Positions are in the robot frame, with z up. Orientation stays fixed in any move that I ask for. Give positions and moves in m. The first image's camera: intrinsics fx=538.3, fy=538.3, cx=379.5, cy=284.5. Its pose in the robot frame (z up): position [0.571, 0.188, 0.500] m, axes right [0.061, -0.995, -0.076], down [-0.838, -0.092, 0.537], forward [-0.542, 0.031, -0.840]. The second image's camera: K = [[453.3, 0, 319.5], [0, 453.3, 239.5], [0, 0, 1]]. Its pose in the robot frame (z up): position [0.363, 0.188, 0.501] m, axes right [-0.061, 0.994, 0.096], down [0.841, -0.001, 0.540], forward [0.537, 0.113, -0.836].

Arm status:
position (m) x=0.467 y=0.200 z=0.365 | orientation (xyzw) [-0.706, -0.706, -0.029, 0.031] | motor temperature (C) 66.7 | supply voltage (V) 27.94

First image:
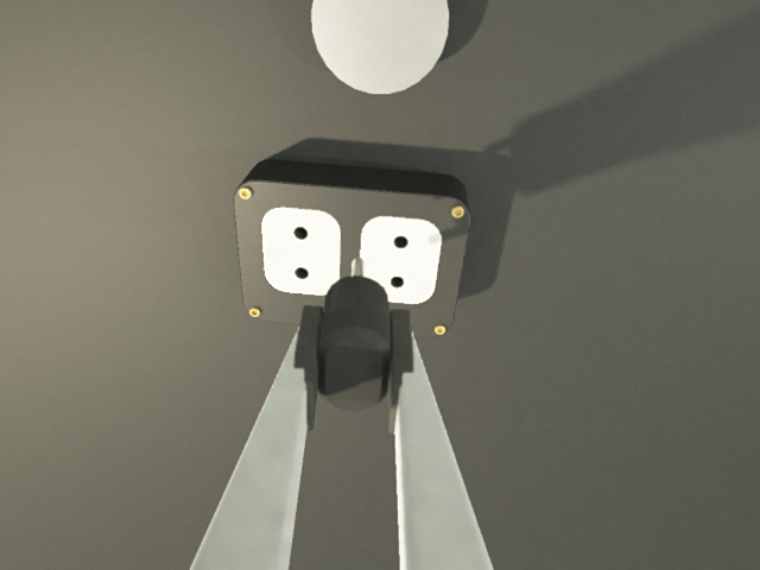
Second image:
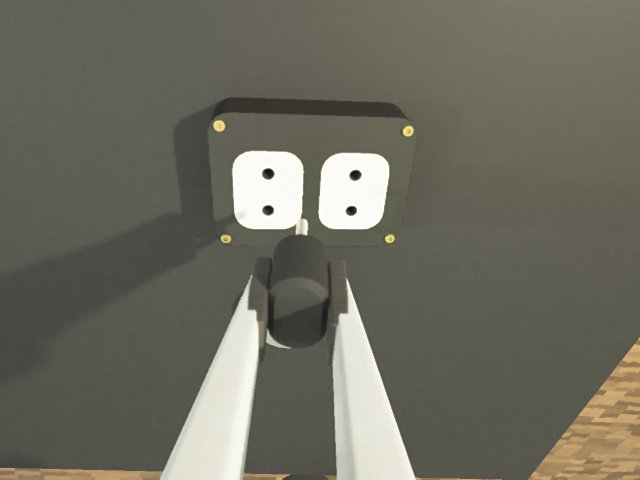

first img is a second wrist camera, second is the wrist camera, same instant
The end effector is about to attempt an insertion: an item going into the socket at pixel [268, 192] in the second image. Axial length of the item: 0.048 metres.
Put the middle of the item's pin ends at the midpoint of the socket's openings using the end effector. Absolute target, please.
x=0.460 y=0.186 z=0.334
